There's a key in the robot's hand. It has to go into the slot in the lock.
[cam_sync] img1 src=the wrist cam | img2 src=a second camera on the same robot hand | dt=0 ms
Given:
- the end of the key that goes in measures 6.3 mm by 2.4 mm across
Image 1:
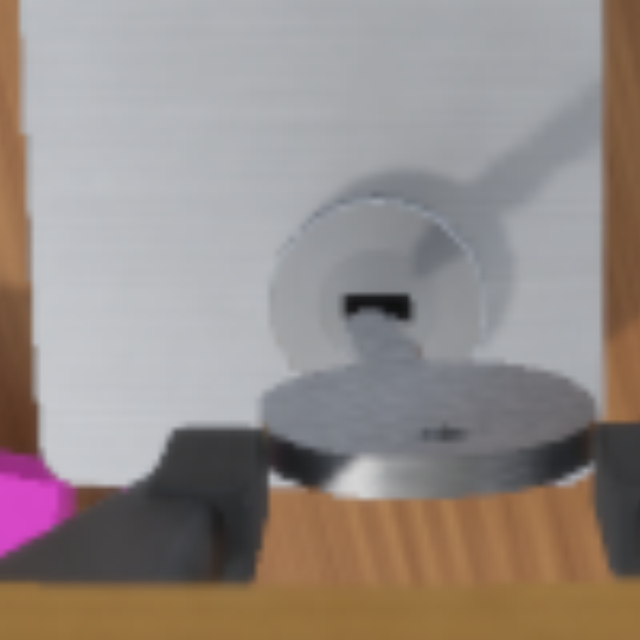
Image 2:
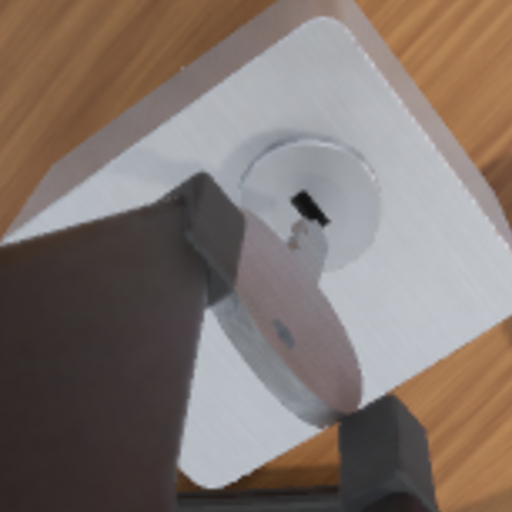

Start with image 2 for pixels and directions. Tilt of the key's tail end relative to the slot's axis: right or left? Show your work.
Tip at (312, 227)
30 mm back along its center line: (287, 298)
If it were straight, that would be at (311, 326)
The difference has a component of 24.2 px left
At about 8.32 px/mm, that's 24.2 / 8.32 = 2.9 mm
Its tail end leans asin(2.9 / 30) = 6° that way, so its tip points right
Final answer: left

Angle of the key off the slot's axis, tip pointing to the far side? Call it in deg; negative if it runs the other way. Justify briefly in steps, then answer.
If it were straight, the key would be seen about 24° from end-on
It's seen about 18° from end-on
Its tail end leans 24 - 18 = 6° to the near side, so its tip points to the far side
Final answer: 6
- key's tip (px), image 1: (370, 321)
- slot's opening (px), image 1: (377, 307)
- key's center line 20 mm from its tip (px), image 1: (400, 375)
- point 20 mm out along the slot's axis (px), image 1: (372, 360)
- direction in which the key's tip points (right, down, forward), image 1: [-0.20, -0.08, 0.98]
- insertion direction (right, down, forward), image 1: [-0.05, -0.09, 0.99]
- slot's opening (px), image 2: (309, 210)
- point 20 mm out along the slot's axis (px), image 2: (308, 268)
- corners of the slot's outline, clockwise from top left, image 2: (288, 199), (304, 188), (331, 222), (315, 232)
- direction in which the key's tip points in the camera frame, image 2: [0.08, -0.14, 0.99]
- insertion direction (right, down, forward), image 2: [-0.01, -0.26, 0.97]
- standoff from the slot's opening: 5.4 mm
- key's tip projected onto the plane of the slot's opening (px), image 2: (312, 213)
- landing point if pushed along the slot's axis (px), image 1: (372, 308)
